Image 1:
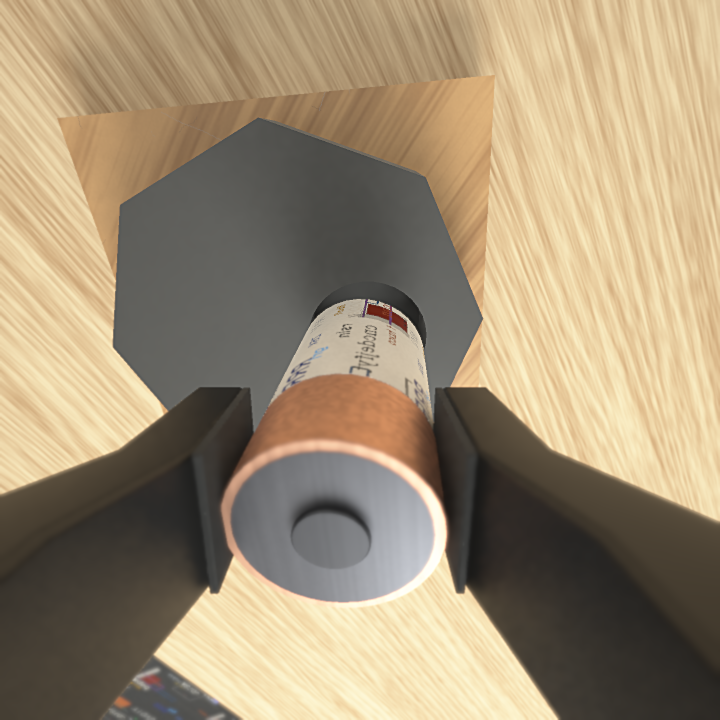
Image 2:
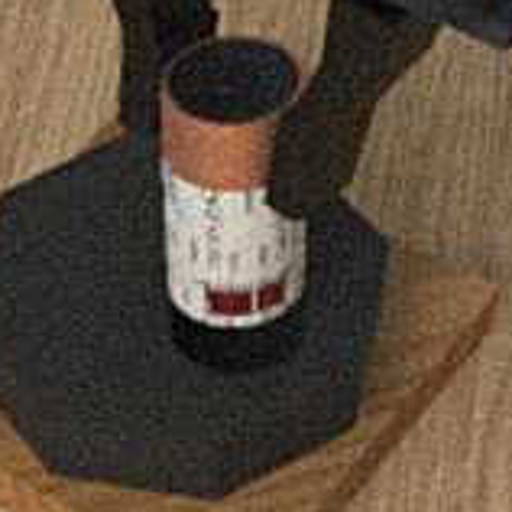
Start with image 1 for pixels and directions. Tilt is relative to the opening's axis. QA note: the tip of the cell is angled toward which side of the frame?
Right

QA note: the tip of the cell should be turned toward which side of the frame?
Left

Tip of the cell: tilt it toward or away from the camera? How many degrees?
Toward, 2°

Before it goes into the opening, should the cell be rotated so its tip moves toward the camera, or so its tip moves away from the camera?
It should be rotated so its tip moves toward the camera.

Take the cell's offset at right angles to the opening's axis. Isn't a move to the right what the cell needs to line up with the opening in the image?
Yes

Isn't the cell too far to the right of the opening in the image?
No

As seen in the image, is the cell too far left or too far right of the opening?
Too far left
